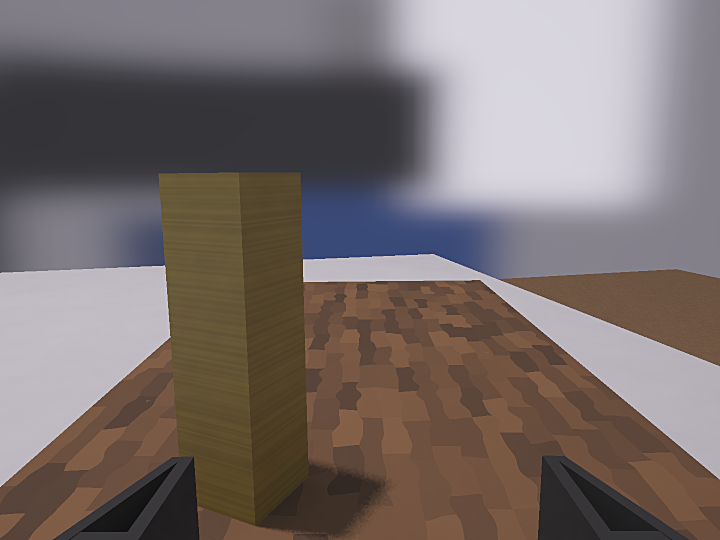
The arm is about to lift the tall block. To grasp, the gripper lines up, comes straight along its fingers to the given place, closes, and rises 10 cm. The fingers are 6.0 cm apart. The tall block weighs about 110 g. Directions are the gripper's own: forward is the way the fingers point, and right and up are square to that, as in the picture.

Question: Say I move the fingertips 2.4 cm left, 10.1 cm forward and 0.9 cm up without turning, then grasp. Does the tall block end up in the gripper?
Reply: No.

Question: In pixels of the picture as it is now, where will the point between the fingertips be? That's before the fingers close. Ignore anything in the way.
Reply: [299, 309]

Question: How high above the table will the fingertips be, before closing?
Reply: 6.7 cm
